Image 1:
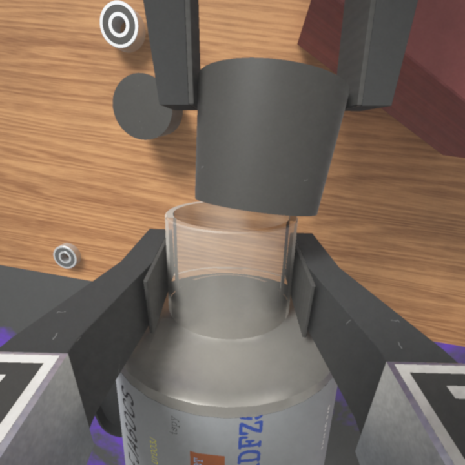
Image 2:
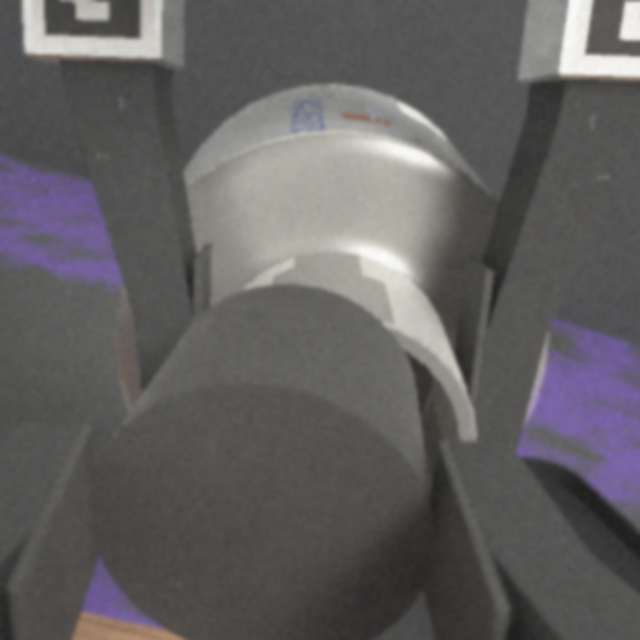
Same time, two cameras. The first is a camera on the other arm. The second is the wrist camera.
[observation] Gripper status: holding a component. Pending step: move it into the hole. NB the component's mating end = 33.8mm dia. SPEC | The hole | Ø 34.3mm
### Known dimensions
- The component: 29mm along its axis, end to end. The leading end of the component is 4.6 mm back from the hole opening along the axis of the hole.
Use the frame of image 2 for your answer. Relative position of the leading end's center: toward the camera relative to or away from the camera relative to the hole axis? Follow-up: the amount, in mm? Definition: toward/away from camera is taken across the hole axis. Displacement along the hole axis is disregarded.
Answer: Toward, 9.6 mm

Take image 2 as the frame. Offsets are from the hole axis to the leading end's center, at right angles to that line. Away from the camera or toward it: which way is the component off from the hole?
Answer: toward

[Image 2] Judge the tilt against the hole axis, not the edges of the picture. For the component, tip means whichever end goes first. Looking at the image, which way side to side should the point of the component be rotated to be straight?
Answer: Left

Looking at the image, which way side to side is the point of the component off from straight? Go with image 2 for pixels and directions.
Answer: Right

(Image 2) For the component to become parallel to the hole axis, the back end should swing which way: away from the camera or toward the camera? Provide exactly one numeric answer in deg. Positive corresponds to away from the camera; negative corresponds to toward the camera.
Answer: -5
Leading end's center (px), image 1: (255, 204)
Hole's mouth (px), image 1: (231, 212)
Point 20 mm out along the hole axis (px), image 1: (233, 142)
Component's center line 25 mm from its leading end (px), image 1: (269, 103)
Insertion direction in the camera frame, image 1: [-0.03, 0.95, 0.30]
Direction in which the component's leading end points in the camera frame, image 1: [-0.13, 0.97, 0.20]
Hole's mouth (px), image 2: (332, 450)
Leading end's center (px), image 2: (290, 400)
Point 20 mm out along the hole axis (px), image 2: (336, 528)
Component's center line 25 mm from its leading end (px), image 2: (262, 516)
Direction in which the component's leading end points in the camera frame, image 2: [0.16, -0.56, 0.82]
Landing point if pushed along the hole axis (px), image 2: (291, 386)
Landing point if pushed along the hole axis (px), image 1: (254, 221)
